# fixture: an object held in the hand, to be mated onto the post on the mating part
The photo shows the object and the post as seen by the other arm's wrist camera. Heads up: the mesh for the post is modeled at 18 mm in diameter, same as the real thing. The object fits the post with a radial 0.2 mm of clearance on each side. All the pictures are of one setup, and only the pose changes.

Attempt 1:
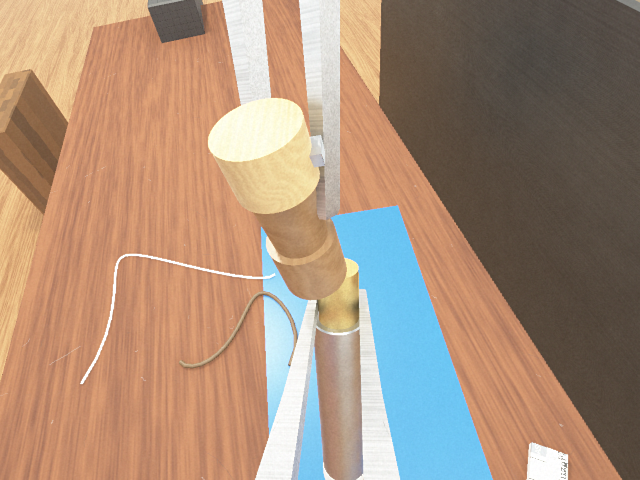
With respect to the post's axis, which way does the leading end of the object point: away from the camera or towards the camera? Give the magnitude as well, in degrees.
Away, 25°
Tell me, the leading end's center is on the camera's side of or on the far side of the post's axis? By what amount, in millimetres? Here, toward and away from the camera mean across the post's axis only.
Camera's side, 12 mm

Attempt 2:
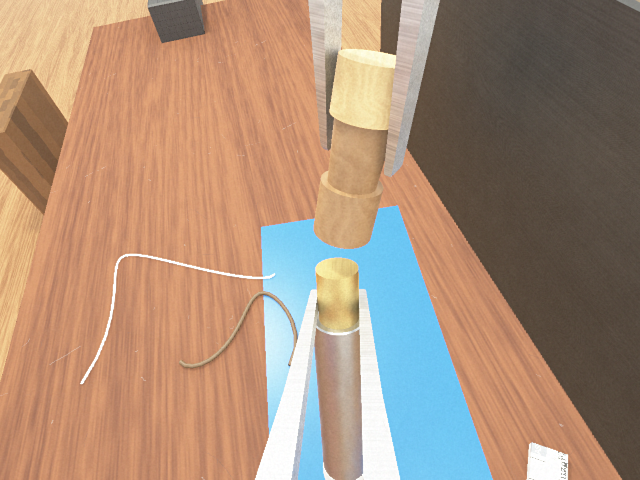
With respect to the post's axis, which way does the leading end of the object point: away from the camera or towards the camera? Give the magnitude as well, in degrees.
Away, 9°
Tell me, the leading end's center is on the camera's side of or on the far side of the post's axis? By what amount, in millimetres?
Far side, 7 mm

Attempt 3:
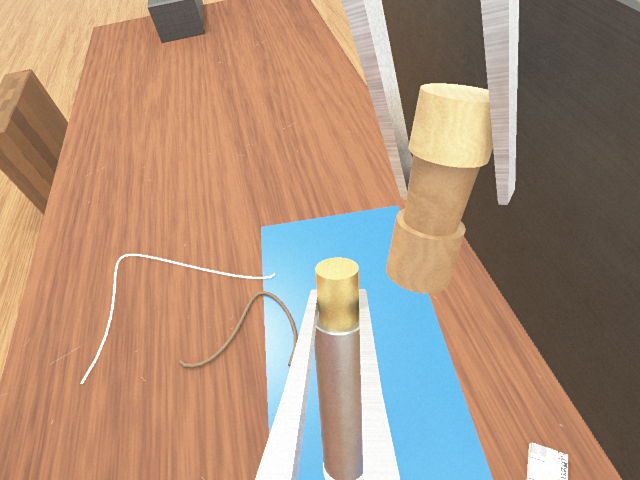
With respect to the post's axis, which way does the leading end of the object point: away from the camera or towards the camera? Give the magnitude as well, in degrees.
Away, 5°
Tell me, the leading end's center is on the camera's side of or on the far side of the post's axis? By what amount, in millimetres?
Camera's side, 7 mm

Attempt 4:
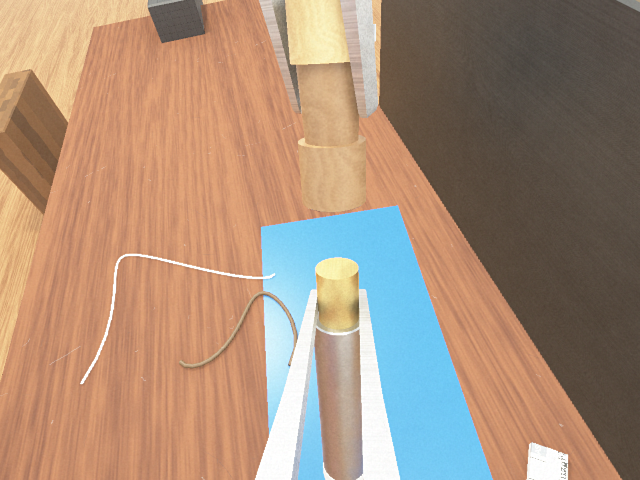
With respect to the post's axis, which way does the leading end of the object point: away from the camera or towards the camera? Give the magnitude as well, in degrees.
0°
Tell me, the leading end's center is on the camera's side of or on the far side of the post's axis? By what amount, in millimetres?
0 mm

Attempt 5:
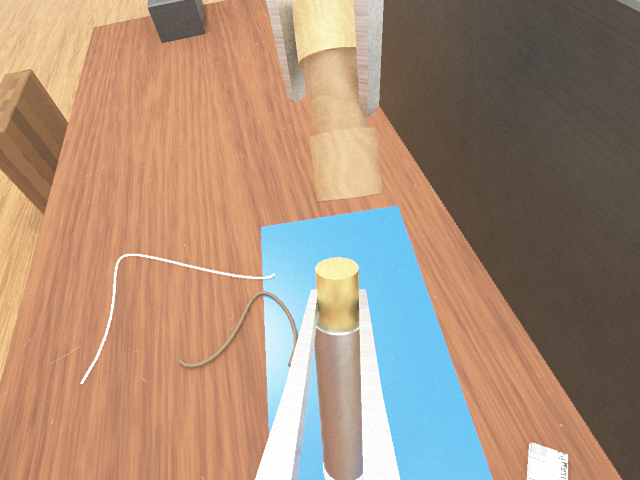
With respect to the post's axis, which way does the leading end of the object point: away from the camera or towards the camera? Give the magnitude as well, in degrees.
Towards, 18°
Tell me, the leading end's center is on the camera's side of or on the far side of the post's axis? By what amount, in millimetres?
Camera's side, 4 mm

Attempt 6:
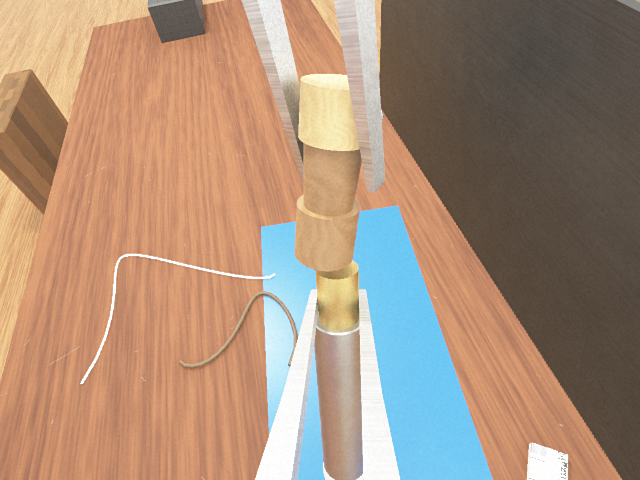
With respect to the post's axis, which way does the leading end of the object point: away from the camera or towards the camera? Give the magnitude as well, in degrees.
Away, 6°
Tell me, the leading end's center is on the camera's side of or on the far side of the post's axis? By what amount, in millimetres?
Far side, 1 mm

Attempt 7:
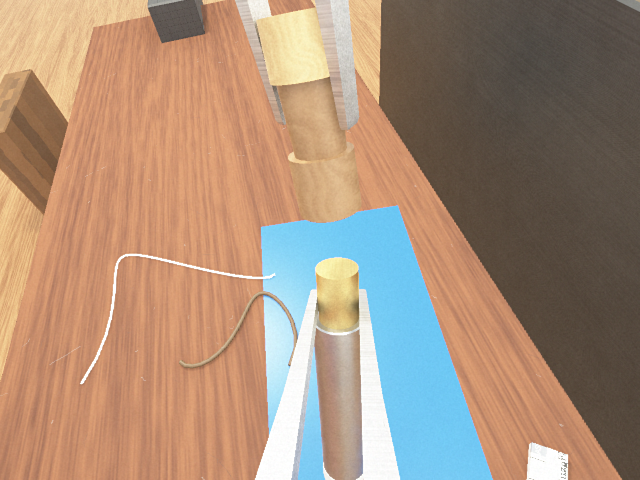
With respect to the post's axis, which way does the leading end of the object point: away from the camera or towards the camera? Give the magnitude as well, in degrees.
Away, 3°
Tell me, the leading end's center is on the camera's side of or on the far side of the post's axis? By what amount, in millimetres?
Far side, 1 mm

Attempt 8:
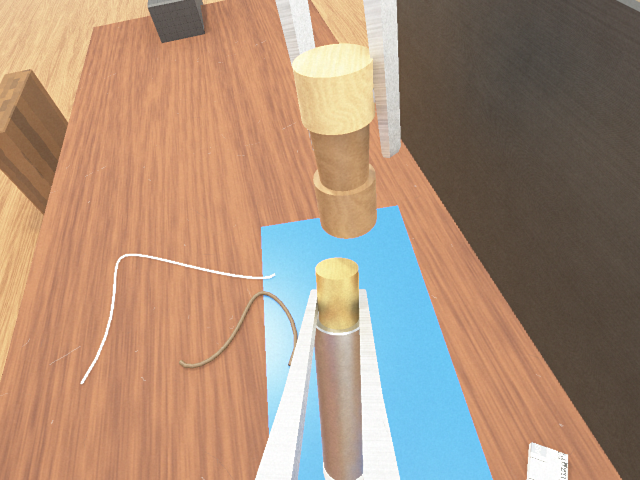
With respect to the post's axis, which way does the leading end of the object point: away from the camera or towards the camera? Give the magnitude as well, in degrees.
Away, 19°
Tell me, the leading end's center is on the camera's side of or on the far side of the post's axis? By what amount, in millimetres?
Far side, 14 mm
